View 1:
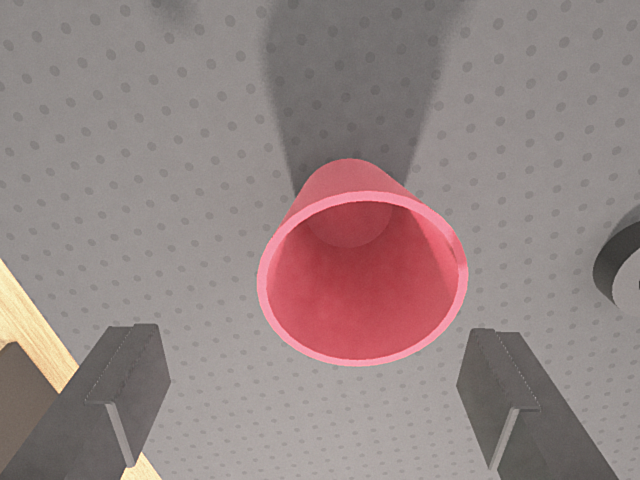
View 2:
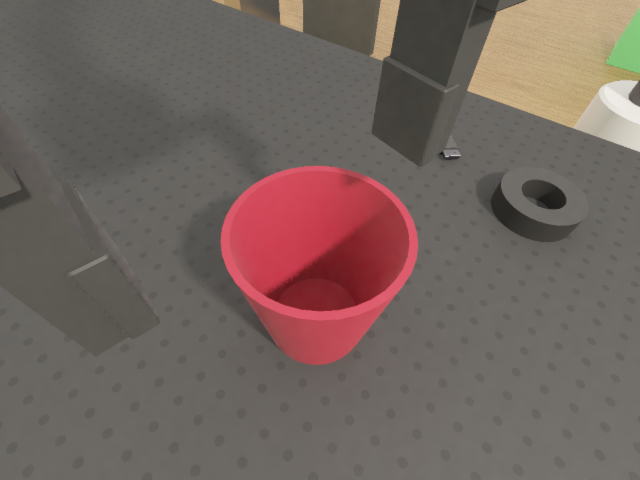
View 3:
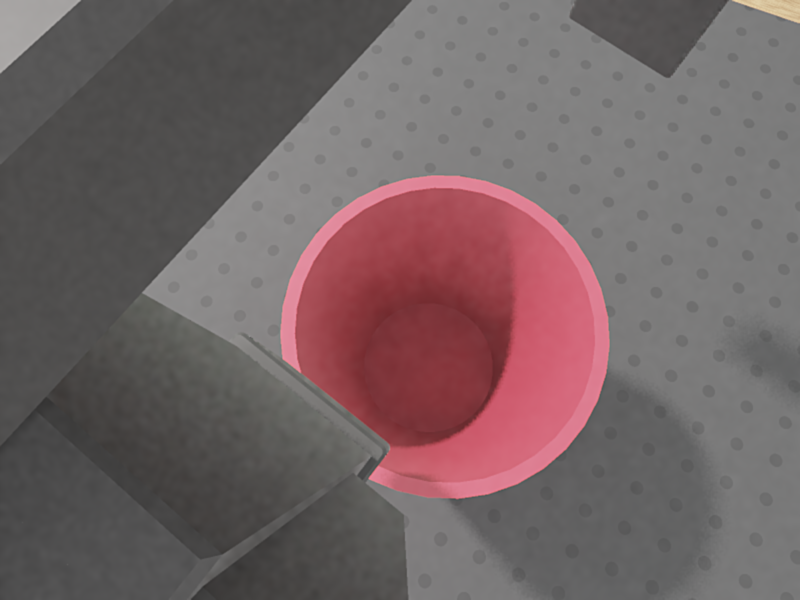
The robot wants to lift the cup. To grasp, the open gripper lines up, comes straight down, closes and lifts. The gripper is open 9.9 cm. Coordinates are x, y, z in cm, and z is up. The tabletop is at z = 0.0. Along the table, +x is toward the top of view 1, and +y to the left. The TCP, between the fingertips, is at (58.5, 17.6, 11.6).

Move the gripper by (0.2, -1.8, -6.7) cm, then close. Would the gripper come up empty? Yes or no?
No

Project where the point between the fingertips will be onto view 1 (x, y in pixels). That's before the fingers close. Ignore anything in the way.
(354, 251)

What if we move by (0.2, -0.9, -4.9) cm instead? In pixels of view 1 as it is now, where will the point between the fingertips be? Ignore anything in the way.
(337, 272)

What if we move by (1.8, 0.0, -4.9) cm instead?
(315, 240)

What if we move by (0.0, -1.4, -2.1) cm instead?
(351, 316)

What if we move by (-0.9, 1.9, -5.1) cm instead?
(274, 290)

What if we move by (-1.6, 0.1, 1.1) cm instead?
(310, 415)

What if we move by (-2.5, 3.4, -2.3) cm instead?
(232, 361)

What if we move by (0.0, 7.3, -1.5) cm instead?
(116, 327)
